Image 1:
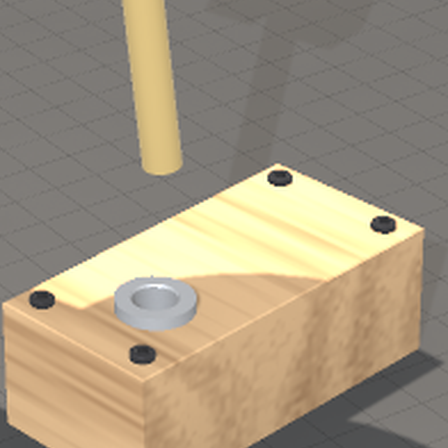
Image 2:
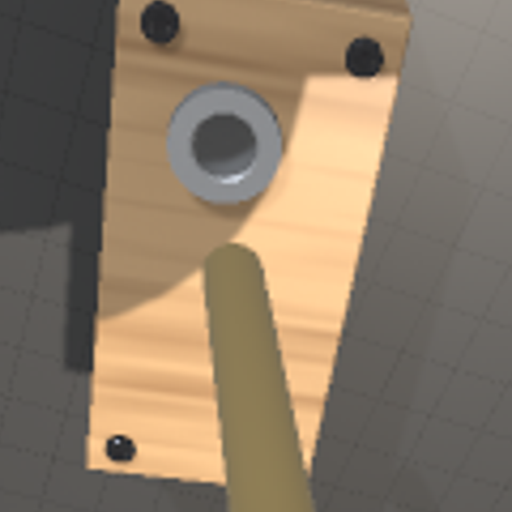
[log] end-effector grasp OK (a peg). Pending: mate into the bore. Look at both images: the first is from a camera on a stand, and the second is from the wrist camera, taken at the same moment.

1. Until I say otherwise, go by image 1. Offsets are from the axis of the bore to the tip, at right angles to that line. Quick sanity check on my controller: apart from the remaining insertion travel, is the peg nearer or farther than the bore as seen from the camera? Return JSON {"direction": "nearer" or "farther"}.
{"direction": "farther"}
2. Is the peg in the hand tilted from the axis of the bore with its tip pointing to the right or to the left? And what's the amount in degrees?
Right, 5 deg
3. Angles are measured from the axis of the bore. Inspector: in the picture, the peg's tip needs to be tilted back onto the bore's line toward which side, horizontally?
Left
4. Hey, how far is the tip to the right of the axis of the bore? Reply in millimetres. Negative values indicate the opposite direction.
2
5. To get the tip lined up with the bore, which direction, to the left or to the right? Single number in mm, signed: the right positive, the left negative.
-2
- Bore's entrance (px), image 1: (154, 297)
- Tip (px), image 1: (162, 164)
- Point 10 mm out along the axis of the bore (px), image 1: (154, 253)
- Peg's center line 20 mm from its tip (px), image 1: (151, 74)
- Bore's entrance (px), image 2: (224, 148)
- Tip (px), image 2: (232, 273)
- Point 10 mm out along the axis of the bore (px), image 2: (224, 178)
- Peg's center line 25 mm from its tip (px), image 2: (248, 371)
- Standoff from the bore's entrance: 28 mm
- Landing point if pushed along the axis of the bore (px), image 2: (232, 178)
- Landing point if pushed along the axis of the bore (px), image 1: (163, 286)
